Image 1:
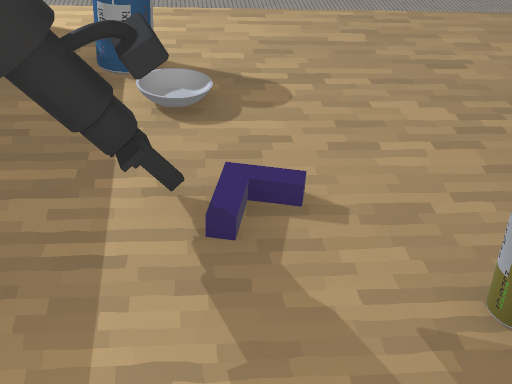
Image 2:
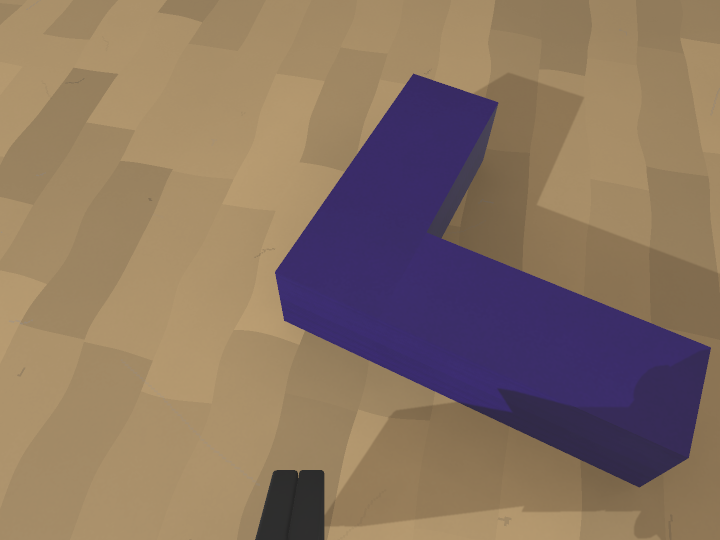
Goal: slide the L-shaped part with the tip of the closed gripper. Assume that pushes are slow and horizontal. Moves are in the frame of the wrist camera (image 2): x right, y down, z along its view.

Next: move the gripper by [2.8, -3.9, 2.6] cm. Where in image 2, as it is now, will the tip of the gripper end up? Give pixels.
[423, 308]

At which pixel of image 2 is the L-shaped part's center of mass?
[452, 270]

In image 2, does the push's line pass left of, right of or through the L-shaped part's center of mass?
Through it

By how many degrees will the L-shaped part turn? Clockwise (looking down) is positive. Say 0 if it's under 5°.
0
